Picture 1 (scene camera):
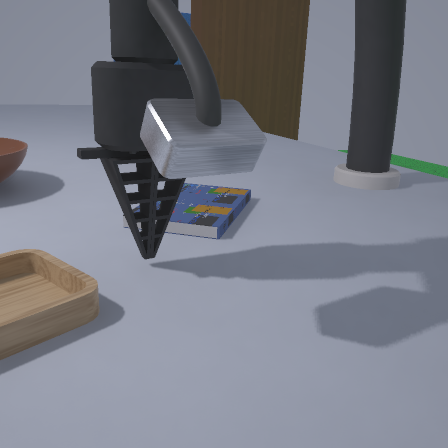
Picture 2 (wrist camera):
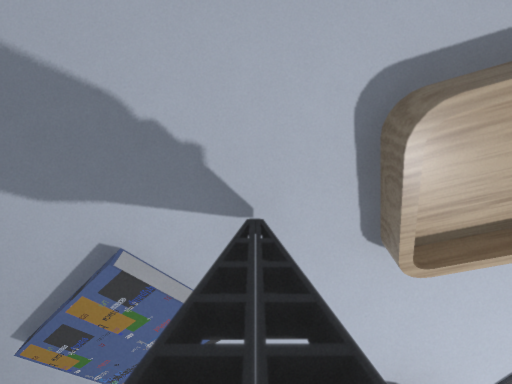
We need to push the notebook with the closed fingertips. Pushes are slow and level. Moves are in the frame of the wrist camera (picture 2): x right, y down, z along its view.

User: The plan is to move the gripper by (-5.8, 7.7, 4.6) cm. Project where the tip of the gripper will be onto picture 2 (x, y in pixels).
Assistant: (172, 323)

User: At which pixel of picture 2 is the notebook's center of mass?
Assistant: (123, 335)

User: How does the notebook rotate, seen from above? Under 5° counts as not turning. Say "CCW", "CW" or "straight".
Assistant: CW

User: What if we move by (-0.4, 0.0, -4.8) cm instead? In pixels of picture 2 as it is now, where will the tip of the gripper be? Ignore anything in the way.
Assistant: (240, 247)
